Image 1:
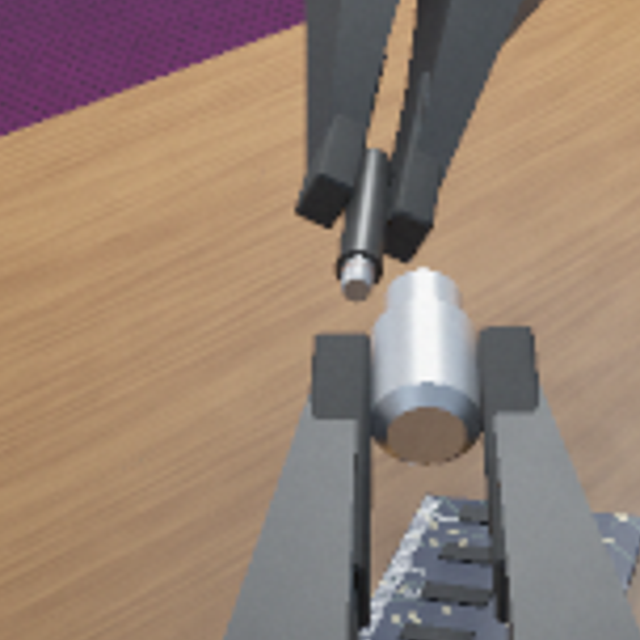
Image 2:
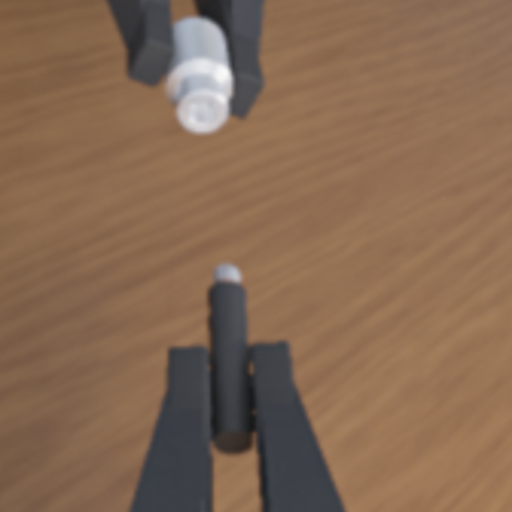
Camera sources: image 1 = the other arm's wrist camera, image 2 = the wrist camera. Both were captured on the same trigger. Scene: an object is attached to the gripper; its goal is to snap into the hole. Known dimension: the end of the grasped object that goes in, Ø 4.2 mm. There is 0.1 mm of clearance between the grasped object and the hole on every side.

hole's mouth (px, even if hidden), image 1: (423,298)
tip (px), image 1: (356,290)
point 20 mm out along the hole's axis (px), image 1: (420,203)
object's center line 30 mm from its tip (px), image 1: (370,181)
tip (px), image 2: (225,272)
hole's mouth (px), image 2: (202,113)
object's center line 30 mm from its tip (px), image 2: (232,415)
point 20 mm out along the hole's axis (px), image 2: (213,184)
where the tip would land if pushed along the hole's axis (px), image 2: (213,191)
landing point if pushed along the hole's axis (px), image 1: (352,396)
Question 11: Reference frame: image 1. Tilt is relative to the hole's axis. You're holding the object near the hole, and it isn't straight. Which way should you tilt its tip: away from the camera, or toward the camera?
away
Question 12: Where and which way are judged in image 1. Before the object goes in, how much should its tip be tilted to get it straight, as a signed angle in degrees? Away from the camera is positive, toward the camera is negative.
+4°
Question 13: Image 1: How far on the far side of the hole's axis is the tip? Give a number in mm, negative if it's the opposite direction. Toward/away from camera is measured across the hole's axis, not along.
15.1
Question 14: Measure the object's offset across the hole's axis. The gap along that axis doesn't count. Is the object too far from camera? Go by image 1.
Yes
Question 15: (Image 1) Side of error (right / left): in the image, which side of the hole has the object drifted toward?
Left
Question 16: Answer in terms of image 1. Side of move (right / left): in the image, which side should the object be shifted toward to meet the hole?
Right
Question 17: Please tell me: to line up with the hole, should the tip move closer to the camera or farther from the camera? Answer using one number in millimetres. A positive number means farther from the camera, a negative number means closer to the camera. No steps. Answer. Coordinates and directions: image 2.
-17.1
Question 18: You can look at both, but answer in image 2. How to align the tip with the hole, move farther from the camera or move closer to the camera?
closer
